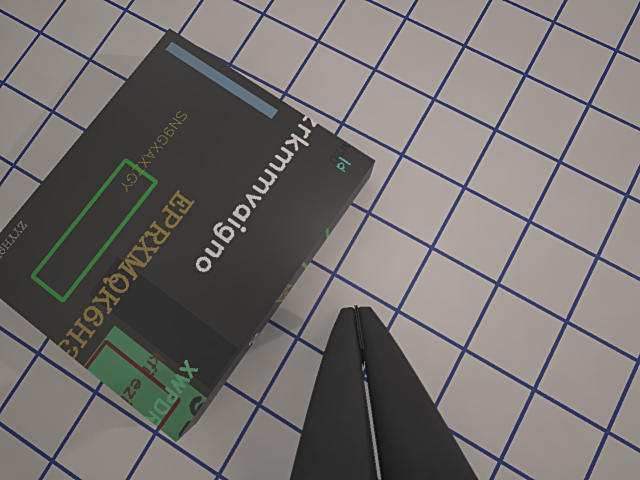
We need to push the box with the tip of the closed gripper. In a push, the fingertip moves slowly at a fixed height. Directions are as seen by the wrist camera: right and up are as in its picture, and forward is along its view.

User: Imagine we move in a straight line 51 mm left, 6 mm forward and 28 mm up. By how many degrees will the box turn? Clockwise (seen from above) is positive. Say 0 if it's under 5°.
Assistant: 0

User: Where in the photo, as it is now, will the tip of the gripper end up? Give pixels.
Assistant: (245, 252)

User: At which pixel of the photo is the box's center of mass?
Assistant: (183, 221)

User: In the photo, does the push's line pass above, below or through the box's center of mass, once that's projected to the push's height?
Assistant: Through it
